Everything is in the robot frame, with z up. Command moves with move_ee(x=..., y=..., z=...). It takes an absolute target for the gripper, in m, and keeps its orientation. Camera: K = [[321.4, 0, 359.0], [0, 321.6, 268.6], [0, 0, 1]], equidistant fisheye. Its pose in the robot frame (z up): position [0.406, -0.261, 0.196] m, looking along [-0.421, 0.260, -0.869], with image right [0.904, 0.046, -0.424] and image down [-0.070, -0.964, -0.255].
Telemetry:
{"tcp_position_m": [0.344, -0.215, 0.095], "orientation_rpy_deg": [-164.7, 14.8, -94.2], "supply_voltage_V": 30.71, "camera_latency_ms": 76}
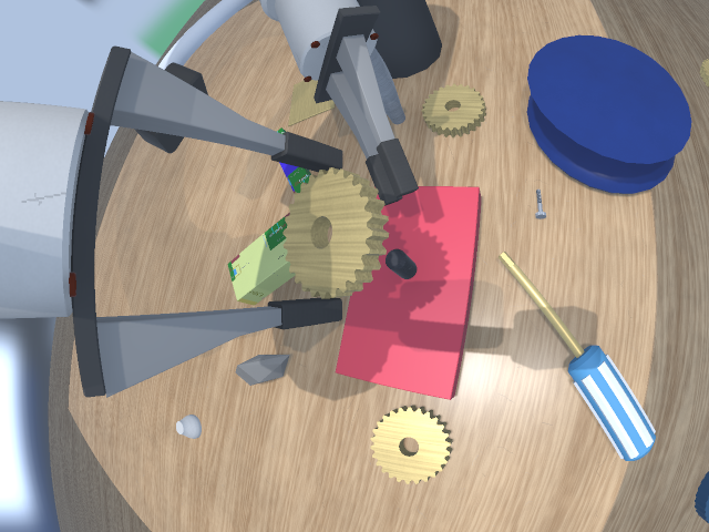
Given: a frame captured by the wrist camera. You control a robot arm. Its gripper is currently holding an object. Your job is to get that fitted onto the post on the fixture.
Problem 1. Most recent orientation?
[-164.7, 14.8, -94.2]
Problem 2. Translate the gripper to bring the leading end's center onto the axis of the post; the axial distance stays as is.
move_ee(x=0.350, y=-0.211, z=0.095)
